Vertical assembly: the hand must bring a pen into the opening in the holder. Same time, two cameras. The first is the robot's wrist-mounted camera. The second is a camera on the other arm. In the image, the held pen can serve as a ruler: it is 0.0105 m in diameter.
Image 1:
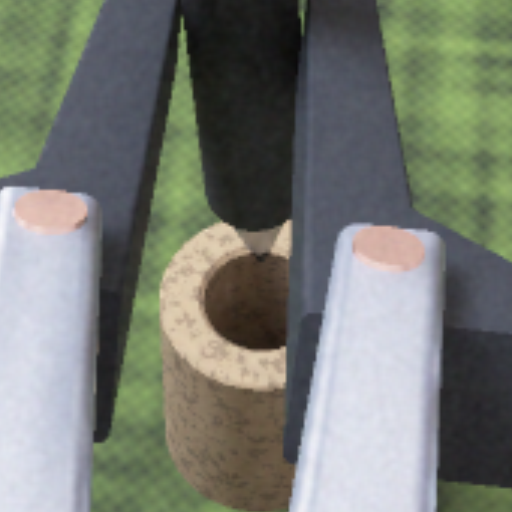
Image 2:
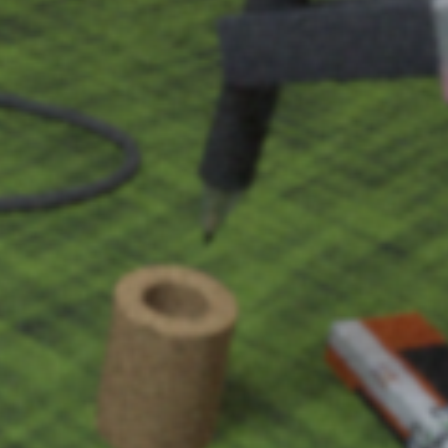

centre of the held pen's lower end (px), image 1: [261, 258]
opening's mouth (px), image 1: [261, 297]
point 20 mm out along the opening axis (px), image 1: [264, 195]
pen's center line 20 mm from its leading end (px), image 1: [253, 165]
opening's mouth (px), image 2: [177, 298]
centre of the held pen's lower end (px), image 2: [205, 244]
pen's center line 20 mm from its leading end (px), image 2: [231, 156]
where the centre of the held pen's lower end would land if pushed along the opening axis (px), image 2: [194, 307]
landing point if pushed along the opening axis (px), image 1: [259, 327]
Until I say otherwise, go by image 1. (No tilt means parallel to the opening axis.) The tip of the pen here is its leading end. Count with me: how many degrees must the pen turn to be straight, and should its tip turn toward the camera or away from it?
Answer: 7 degrees, toward the camera.
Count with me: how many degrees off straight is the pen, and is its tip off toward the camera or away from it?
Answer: 7 degrees, away from the camera.
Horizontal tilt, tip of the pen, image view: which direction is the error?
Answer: Right
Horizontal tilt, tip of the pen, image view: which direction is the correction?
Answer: Left
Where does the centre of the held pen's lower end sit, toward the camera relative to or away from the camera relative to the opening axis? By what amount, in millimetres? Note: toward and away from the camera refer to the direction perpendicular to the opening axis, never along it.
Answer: toward, 4 mm
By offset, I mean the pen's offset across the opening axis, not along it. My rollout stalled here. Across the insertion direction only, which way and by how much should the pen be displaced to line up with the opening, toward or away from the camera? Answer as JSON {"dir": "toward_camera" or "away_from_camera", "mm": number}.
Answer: {"dir": "away_from_camera", "mm": 4}
